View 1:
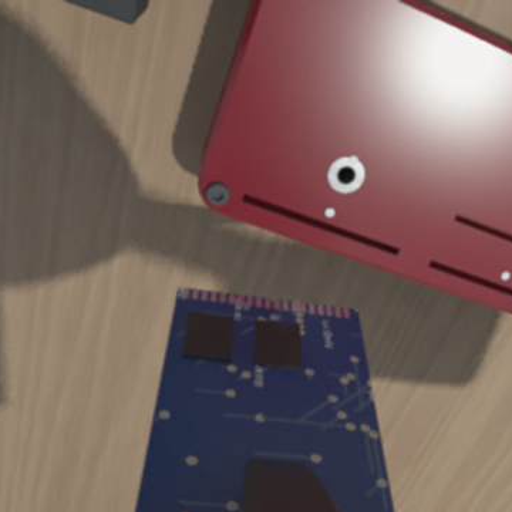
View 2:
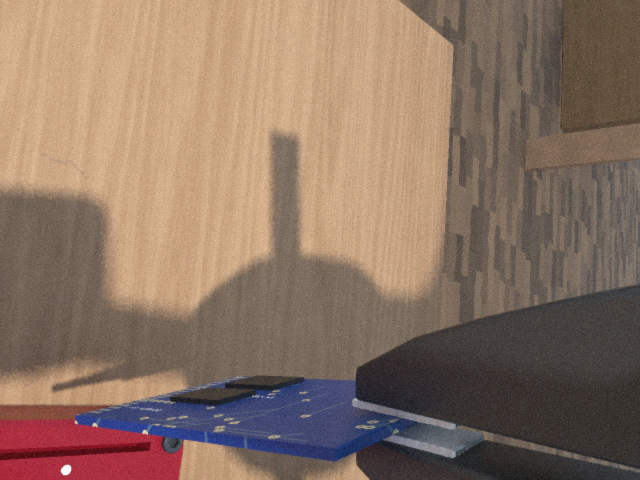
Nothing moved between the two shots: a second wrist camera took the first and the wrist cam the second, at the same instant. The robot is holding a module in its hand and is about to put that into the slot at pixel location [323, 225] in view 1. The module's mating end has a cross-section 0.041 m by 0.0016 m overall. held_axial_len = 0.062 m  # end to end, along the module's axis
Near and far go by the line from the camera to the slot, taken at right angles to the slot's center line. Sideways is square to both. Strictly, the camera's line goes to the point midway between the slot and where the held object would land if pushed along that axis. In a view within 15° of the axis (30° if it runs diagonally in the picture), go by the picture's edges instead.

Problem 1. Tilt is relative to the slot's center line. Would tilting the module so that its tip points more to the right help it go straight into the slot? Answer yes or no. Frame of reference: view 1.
no

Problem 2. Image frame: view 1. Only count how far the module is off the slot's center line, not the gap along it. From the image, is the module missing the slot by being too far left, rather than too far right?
Yes

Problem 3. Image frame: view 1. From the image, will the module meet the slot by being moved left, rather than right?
No

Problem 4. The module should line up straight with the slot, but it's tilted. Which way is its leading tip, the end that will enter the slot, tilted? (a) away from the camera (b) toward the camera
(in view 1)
b

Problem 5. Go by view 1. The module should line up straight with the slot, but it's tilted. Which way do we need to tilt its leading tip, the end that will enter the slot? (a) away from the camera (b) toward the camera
a

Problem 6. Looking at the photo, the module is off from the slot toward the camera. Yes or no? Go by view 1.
No

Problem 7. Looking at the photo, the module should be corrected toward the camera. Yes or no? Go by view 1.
Yes

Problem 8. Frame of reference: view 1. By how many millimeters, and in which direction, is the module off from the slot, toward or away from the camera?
7.7 mm away from the camera

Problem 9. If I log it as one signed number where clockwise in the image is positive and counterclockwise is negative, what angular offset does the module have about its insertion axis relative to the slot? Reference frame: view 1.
-12°
